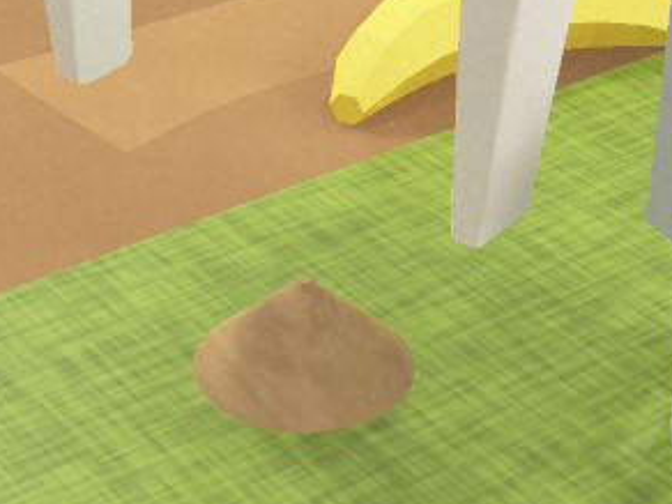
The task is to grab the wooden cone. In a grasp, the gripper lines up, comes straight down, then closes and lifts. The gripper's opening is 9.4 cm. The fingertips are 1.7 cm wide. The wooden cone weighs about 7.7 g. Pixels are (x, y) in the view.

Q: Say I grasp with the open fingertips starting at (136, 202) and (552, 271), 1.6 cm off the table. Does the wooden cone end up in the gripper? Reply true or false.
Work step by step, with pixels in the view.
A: Way in: clear.
Between the pads: nothing. They close 1.1 cm short of it.
Answer: false
